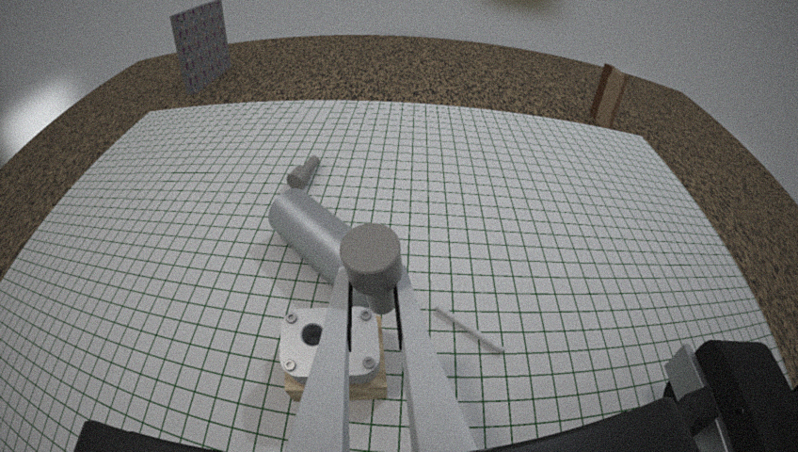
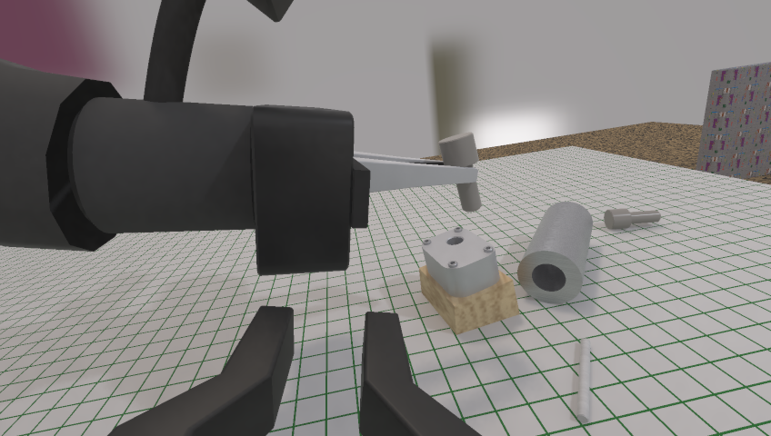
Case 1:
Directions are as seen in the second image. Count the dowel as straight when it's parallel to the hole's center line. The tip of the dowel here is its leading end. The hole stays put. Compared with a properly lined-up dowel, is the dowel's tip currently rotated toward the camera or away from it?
The tip is rotated 5° toward the camera.
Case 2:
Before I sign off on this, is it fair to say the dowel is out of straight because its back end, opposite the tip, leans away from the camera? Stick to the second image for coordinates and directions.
Yes
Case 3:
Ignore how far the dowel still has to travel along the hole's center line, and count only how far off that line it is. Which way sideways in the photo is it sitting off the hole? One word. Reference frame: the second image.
right
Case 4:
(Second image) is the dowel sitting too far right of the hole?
yes
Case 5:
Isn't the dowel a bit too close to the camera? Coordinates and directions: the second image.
Yes
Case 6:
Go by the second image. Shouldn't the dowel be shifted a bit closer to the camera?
No
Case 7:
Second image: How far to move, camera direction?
31 mm away from the camera.
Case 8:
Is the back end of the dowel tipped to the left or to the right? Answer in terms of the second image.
left
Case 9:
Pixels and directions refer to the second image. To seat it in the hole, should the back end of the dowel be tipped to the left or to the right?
right
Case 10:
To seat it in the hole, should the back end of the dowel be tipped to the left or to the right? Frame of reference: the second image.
right
